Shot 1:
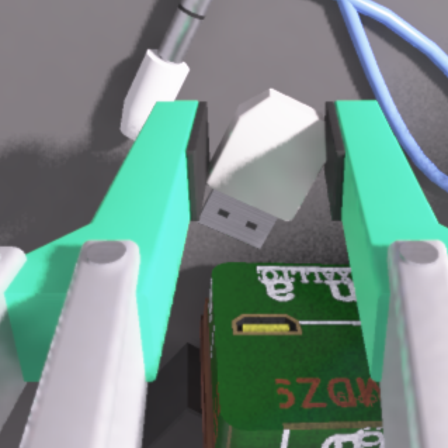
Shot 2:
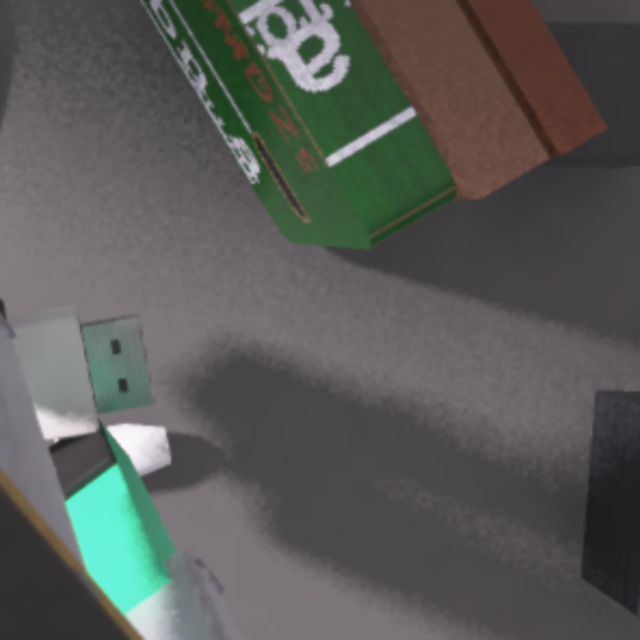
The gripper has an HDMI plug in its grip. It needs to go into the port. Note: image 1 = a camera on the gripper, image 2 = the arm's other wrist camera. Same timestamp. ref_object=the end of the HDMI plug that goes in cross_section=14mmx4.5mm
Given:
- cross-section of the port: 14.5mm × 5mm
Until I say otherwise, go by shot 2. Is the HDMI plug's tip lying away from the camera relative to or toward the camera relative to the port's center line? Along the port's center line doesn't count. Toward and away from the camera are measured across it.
Toward
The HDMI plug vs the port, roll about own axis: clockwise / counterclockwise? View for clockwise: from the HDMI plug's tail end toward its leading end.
Clockwise
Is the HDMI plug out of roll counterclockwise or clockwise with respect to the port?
Clockwise
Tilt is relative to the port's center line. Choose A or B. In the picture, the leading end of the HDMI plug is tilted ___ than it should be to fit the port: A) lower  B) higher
A
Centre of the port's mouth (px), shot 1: x=266, y=324
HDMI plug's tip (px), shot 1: x=228, y=230
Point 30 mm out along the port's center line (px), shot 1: x=281, y=217
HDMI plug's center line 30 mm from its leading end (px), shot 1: x=296, y=105
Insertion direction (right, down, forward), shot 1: [-0.12, 0.91, 0.39]
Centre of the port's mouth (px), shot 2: x=279, y=177
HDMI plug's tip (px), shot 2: x=146, y=357
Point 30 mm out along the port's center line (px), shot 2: x=111, y=278
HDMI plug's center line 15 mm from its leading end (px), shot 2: x=50, y=374
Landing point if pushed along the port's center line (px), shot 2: x=335, y=247
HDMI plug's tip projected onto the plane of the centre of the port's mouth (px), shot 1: x=215, y=350
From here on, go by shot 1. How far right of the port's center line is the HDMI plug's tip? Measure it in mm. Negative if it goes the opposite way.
-11
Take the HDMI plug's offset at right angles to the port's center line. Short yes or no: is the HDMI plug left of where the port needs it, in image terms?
Yes
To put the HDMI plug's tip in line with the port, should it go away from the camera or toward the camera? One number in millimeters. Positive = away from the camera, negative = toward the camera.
10
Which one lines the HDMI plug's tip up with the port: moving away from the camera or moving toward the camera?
Away
